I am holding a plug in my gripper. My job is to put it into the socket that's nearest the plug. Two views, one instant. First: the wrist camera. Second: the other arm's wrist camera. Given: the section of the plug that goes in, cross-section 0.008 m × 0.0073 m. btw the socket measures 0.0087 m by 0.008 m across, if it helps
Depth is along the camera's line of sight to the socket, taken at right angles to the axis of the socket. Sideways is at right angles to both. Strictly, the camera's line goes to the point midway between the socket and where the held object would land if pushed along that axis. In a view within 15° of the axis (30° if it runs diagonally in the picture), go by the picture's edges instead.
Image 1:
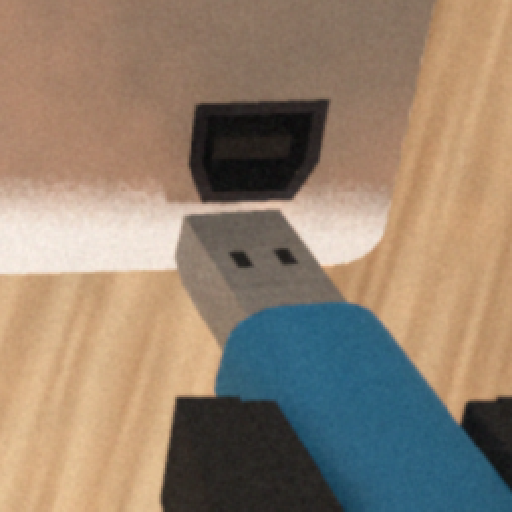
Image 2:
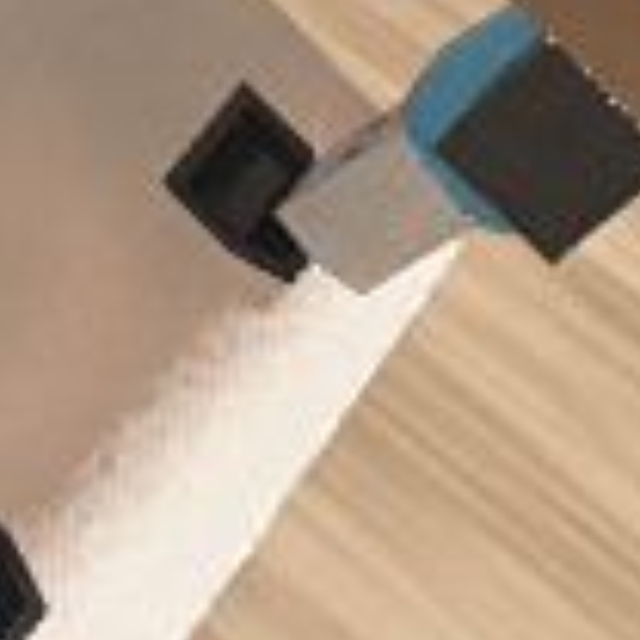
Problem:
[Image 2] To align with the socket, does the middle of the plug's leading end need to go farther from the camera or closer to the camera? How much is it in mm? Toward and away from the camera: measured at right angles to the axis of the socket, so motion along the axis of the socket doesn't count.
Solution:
farther, 4.0 mm
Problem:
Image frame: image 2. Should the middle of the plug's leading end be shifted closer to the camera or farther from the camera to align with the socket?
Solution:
farther
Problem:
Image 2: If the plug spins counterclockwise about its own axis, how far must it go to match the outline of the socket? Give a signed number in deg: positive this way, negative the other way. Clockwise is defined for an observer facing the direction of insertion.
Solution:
+3
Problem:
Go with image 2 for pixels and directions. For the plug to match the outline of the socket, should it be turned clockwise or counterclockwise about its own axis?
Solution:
counterclockwise
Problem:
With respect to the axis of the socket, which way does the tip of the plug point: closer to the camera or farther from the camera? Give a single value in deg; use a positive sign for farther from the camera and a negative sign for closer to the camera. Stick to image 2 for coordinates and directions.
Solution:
-7
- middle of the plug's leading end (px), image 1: (220, 244)
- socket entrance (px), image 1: (254, 152)
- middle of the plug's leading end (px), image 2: (338, 228)
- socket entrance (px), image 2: (261, 189)
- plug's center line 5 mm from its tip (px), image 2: (395, 192)
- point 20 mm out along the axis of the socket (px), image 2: (457, 51)
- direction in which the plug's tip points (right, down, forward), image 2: [-0.66, 0.41, 0.63]
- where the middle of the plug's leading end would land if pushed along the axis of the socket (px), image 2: (264, 277)
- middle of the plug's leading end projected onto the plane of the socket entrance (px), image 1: (191, 188)
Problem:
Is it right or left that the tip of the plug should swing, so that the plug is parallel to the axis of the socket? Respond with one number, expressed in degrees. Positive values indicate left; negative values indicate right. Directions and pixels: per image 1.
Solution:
-4
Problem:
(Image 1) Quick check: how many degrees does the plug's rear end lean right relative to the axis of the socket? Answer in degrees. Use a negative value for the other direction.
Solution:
+4
